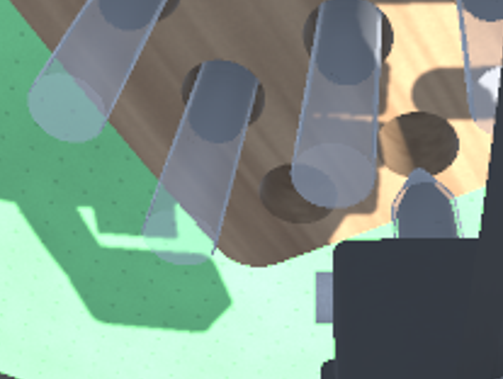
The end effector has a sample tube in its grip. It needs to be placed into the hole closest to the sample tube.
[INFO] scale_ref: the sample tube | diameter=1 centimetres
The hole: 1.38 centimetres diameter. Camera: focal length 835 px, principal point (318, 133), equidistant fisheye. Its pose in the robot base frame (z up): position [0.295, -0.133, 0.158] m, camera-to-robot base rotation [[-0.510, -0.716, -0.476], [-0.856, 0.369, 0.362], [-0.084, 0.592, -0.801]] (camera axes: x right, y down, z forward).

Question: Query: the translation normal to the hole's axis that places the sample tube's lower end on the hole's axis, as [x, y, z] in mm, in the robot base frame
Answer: [0.1, 0.0, 0.0]
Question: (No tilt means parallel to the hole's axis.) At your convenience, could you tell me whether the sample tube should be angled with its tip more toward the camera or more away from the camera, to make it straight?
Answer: Toward
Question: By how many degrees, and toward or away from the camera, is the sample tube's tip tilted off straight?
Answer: 3 degrees, away from the camera.
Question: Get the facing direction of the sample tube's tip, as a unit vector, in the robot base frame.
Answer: [-0.02, 0.11, -0.99]
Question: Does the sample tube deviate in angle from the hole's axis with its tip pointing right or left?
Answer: Left
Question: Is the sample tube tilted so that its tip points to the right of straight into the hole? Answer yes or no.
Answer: no
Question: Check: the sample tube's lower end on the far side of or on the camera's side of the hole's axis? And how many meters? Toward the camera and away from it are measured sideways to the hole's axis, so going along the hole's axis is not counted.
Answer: 0.000 m
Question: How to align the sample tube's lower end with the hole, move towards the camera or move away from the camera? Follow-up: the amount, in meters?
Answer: 0.000 m
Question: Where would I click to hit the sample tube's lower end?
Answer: (418, 174)
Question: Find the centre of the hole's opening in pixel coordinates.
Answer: (417, 146)
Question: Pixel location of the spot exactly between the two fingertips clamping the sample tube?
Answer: (441, 343)
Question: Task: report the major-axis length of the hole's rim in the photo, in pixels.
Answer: 83
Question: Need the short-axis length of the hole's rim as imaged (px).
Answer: 66
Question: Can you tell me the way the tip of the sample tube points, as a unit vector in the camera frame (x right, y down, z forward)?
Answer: [0.00, -0.54, 0.84]
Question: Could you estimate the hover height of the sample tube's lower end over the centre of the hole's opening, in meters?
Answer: 0.007
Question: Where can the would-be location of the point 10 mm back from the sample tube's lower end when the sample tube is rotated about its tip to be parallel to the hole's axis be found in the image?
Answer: (419, 217)
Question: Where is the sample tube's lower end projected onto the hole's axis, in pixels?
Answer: (418, 174)
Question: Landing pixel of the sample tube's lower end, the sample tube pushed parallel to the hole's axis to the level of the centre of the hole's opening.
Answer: (417, 146)
